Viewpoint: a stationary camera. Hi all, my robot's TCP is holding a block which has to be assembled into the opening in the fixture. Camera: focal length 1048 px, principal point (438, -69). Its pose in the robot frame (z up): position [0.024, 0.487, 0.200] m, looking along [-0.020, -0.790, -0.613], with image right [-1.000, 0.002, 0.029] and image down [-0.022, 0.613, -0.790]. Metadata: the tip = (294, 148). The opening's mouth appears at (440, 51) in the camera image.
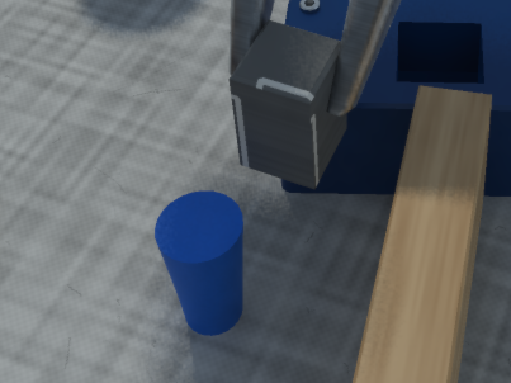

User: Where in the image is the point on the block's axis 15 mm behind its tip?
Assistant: (291, 101)
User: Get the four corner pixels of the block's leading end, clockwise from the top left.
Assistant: (278, 112), (341, 132), (312, 187), (246, 165)
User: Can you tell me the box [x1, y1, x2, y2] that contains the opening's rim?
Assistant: [396, 21, 484, 83]
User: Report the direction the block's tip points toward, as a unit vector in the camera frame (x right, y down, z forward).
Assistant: [-0.04, 0.75, 0.66]
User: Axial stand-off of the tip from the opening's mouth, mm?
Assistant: 4.2 mm
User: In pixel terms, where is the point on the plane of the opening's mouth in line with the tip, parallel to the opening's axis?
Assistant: (296, 162)
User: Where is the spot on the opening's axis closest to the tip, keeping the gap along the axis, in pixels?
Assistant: (440, 38)
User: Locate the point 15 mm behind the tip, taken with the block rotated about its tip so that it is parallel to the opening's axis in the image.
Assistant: (290, 97)
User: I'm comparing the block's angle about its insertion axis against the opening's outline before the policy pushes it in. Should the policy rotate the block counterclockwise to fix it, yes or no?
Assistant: Yes.
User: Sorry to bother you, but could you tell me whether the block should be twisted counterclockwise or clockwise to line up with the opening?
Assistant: Counterclockwise
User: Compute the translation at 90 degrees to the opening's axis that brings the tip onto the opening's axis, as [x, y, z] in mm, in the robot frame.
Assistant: [-29.7, -33.1, 0.0]
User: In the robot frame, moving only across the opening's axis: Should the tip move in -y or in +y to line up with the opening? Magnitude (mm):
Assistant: 33.1 mm -y
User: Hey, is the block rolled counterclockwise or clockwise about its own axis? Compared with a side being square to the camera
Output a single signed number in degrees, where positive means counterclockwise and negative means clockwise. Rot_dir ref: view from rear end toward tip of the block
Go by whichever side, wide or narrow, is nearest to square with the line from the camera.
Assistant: -28.6
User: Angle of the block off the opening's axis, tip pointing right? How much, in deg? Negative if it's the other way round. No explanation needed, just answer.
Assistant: -0.7
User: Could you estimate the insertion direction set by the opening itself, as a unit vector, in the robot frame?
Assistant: [0.00, 0.00, -1.00]
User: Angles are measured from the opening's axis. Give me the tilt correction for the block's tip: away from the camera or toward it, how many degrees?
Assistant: Toward the camera, 3.6°
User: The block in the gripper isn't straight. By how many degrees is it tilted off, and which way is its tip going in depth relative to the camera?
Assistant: 3.6°, tip away from the camera
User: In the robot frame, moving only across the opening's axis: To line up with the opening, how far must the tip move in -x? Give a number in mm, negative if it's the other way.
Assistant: 29.7
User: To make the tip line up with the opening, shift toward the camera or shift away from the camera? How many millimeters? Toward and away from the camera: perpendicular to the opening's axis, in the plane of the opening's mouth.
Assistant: 31.3 mm away
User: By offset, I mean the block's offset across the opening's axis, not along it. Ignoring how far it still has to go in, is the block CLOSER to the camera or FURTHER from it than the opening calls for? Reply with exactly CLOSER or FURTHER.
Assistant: CLOSER
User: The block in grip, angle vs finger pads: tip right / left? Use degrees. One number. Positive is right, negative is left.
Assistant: 0.0
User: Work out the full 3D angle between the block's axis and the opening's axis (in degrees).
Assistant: 3.6
